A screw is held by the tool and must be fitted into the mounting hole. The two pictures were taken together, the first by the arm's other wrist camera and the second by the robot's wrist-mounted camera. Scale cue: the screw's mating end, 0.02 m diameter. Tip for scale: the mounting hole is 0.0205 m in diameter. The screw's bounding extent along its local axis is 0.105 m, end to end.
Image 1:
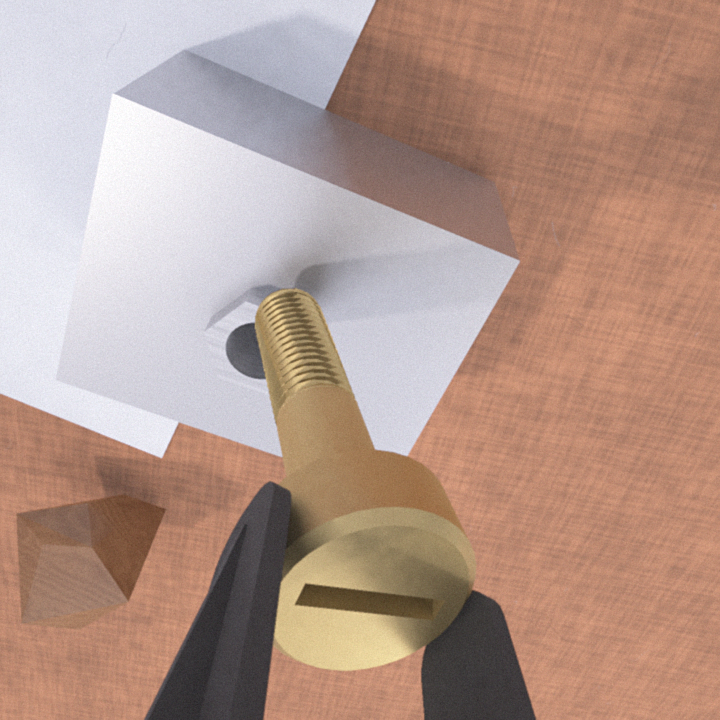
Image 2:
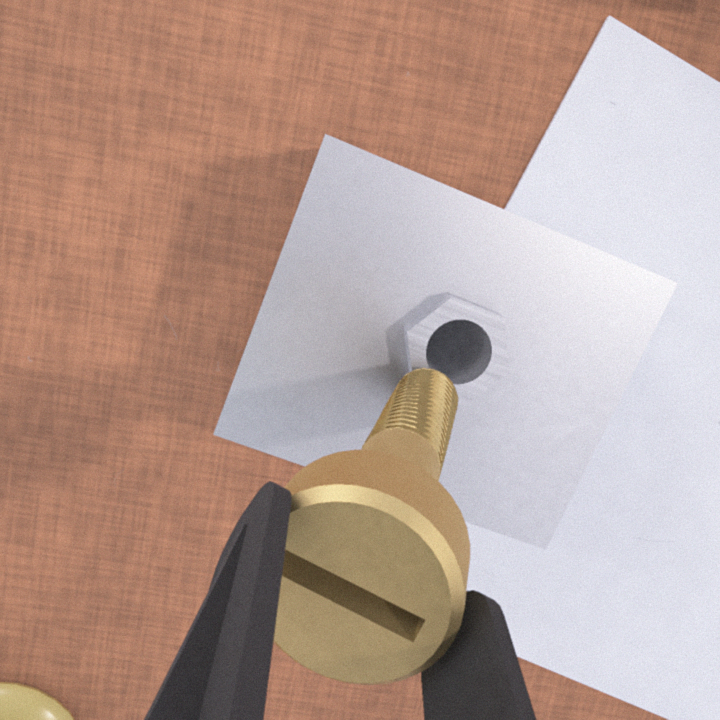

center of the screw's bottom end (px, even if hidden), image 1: [288, 317]
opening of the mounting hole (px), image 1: [258, 351]
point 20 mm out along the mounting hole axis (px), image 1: [246, 389]
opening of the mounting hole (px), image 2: [459, 352]
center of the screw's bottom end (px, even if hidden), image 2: [426, 397]
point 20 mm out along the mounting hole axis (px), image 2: [473, 368]
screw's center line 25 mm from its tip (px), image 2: [415, 426]
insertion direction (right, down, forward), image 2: [-0.07, -0.24, 0.97]
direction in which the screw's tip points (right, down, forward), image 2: [0.21, -0.26, 0.94]
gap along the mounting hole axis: 3 mm
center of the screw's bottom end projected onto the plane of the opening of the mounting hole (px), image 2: [425, 395]
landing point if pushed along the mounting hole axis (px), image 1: [289, 313]

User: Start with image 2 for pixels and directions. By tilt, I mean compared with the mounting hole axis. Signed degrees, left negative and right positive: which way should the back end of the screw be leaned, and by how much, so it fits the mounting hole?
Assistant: +16°

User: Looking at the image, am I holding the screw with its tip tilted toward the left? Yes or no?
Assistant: No

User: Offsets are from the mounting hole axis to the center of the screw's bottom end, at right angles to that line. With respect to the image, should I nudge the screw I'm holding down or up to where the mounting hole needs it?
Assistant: up

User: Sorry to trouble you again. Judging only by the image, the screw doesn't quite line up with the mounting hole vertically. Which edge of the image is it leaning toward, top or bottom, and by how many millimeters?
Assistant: Bottom, 14 mm

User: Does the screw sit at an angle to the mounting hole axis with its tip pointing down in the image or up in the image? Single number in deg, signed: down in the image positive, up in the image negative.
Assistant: -2

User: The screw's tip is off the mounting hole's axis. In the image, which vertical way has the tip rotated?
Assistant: Up

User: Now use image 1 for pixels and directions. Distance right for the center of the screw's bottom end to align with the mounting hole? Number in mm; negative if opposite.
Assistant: -5

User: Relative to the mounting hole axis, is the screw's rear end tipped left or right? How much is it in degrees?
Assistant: 14° right

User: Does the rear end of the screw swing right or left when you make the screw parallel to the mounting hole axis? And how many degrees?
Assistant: 14° left
